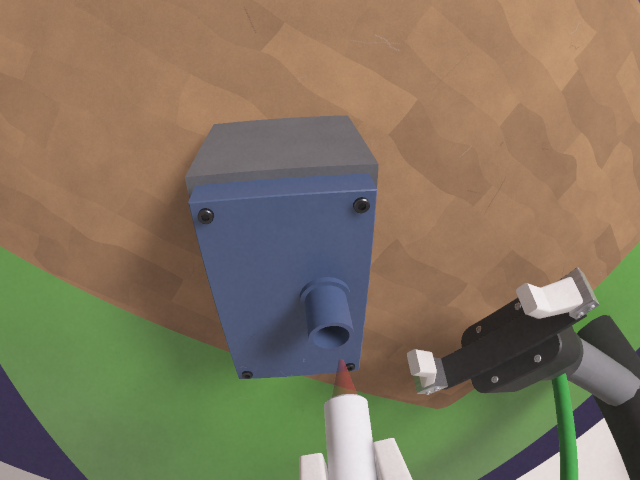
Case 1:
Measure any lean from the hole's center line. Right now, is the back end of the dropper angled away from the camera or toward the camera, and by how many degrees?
Away from the camera, 4 degrees
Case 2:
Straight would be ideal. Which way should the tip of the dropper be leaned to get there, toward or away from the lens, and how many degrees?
Away from the lens, 4°
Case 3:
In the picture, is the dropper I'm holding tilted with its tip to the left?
No
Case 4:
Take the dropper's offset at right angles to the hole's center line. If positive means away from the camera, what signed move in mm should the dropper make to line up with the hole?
-16 mm
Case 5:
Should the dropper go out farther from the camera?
No
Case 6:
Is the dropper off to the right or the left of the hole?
It's off to the right.
